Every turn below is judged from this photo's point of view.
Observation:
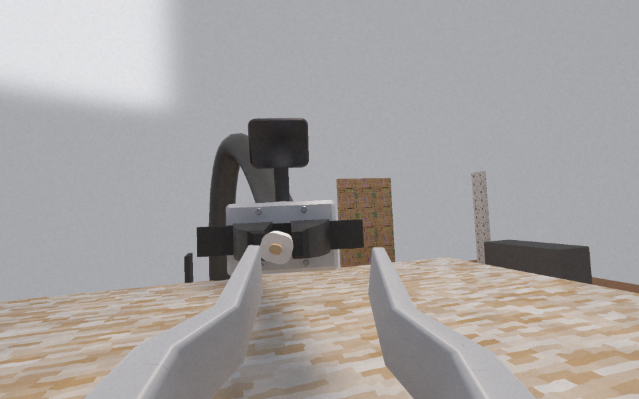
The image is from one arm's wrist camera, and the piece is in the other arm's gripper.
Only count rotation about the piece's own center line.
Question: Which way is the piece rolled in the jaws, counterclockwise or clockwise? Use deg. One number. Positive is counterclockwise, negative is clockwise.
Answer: -19
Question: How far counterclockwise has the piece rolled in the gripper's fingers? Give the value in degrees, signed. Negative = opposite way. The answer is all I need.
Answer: -19
